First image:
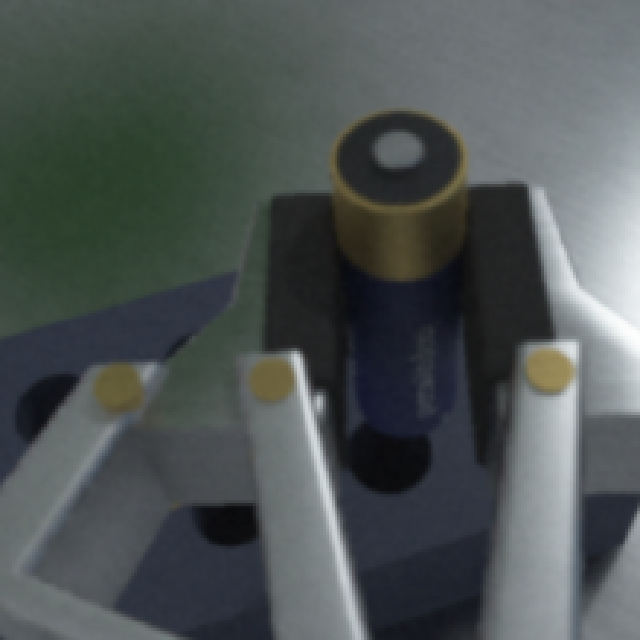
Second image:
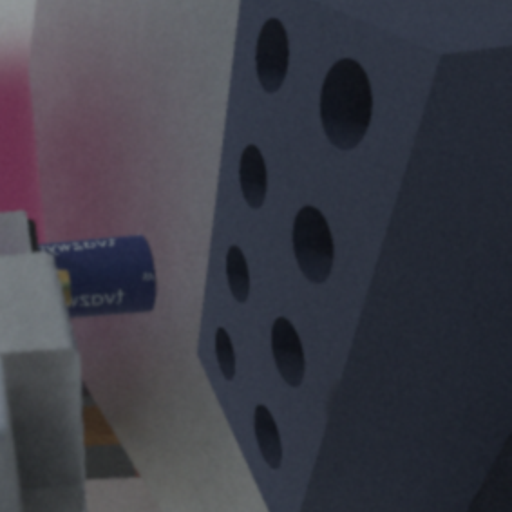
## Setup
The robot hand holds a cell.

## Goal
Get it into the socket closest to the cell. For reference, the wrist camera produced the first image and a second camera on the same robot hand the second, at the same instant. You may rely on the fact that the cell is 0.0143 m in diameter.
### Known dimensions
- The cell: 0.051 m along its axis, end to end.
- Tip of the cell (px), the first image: (405, 391)
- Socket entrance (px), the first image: (388, 452)
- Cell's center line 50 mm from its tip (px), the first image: (398, 156)
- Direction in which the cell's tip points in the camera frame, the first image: [0.08, 0.65, 0.76]
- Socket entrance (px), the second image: (311, 244)
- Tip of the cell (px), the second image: (146, 272)
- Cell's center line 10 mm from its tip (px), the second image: (91, 277)
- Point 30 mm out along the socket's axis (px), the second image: (146, 259)
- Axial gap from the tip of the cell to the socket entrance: 31.4 mm
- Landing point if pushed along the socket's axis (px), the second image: (329, 257)
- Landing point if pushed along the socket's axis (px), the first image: (407, 482)
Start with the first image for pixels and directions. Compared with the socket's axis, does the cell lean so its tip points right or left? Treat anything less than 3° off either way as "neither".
neither
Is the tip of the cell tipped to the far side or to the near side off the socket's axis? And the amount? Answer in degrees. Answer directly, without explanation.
0°
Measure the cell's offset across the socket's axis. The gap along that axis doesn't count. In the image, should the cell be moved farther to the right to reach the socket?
No
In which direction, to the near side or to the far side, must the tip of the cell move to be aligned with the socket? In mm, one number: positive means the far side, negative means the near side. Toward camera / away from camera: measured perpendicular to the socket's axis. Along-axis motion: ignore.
5.3
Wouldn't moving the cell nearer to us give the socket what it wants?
No
